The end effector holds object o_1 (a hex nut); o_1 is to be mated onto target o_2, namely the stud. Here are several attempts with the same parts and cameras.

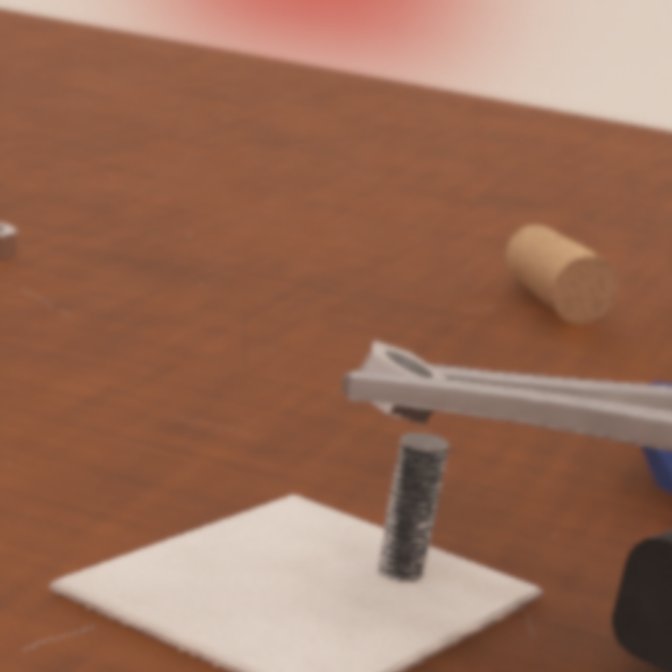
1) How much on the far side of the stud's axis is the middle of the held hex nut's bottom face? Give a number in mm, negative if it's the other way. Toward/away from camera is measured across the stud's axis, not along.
2.9
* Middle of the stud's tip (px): (425, 440)
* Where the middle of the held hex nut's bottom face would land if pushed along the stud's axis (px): (384, 428)

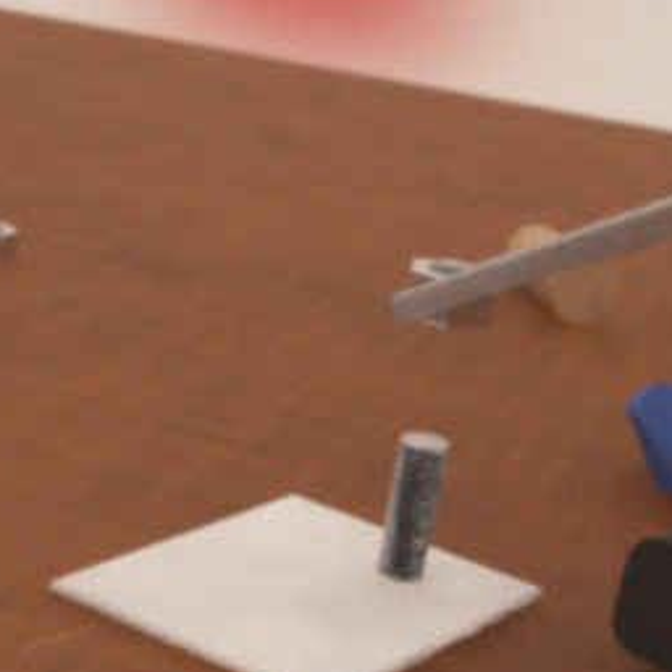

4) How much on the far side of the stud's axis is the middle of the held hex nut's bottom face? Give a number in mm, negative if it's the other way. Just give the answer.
-4.8
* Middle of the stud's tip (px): (425, 440)
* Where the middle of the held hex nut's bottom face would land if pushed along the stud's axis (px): (421, 449)

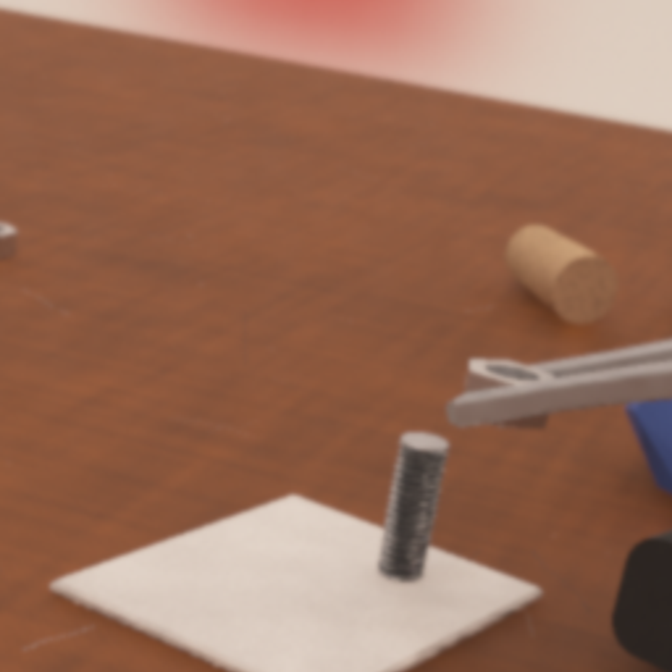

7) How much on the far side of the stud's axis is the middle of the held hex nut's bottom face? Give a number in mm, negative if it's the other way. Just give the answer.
-7.7
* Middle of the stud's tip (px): (425, 440)
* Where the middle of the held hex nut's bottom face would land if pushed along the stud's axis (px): (491, 468)
